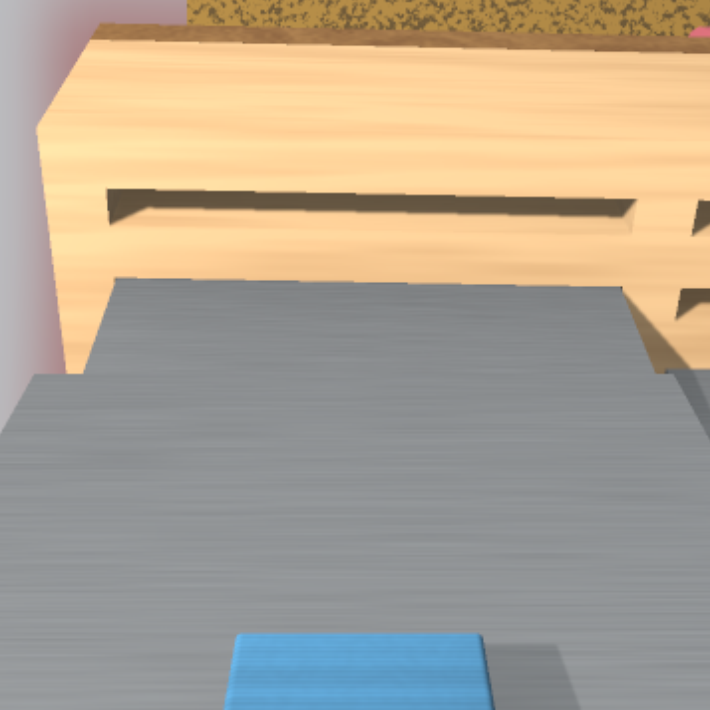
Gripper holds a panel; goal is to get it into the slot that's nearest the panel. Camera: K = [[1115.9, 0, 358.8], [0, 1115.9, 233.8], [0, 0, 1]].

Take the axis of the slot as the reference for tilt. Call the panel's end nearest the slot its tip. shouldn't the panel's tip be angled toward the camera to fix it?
yes

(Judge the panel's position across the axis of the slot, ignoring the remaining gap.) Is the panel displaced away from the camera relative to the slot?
Yes

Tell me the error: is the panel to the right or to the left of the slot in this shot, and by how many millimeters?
To the left, 2.5 millimeters
